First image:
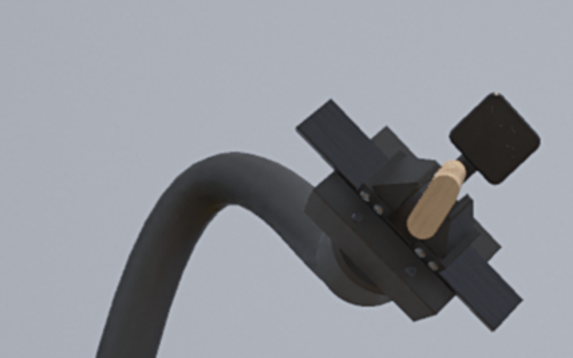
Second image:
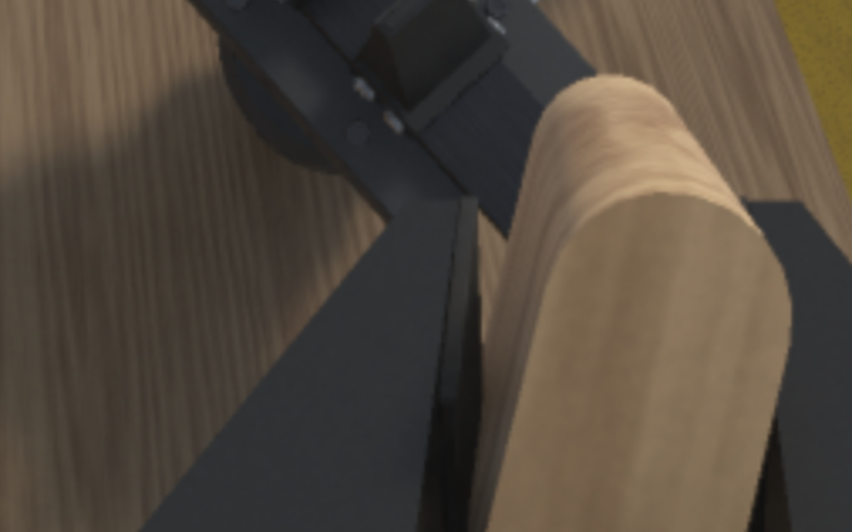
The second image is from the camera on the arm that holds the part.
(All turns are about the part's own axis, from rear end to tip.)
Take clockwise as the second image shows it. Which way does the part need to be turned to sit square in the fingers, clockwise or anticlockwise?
Anticlockwise
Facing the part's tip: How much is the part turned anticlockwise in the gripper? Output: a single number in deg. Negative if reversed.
14
